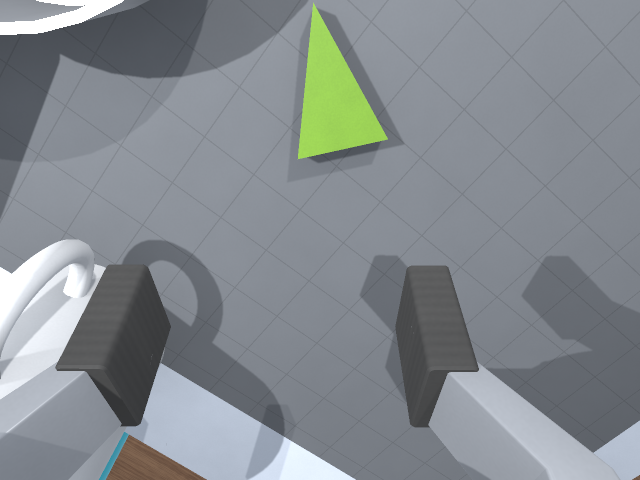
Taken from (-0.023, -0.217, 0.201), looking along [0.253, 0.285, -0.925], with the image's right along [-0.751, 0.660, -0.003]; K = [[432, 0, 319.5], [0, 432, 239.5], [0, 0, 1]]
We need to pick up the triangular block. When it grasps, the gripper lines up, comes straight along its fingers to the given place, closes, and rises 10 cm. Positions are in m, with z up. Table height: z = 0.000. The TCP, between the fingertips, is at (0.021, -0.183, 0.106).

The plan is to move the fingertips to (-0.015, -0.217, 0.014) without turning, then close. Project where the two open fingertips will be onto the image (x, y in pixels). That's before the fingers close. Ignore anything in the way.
(233, 78) and (380, 78)

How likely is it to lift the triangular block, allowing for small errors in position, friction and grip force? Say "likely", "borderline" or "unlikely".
likely
